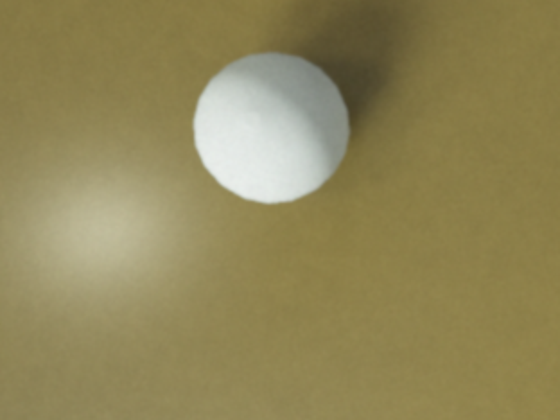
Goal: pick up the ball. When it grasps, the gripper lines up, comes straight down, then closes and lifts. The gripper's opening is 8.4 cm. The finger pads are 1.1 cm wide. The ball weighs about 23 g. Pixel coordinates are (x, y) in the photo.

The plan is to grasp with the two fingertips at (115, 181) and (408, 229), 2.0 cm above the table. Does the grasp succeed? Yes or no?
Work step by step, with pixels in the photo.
Way in: clear.
The fingers overlap it by 1.4 cm from their tips.
They only catch its edge, so the first finger pushes it aside.
Answer: No
